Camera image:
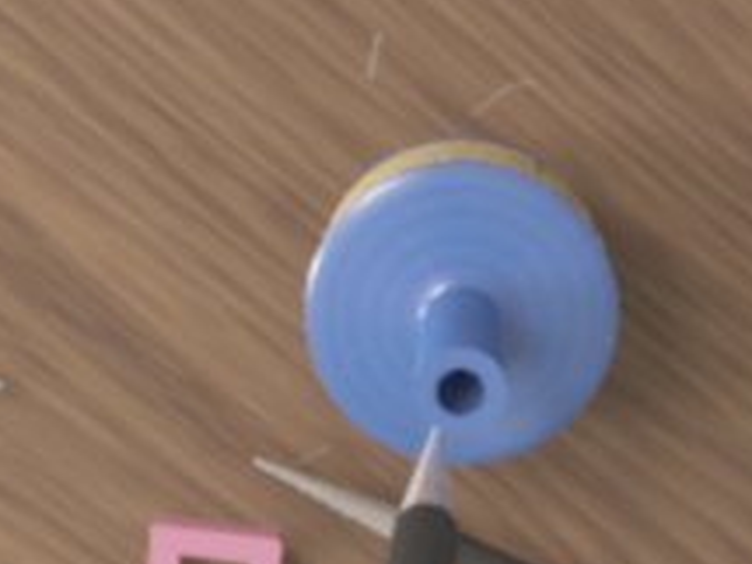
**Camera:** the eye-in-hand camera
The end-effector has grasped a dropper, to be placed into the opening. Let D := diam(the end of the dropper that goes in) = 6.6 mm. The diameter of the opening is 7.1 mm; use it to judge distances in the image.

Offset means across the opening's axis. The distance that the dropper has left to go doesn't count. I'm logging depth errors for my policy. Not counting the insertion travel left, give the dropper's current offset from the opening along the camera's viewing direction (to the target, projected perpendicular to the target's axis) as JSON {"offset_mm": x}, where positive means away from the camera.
{"offset_mm": 1.2}
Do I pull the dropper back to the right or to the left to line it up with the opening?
right
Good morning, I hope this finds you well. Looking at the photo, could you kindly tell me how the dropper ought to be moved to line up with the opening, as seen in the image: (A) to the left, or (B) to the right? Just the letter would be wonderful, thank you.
B
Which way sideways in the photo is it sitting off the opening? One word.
left
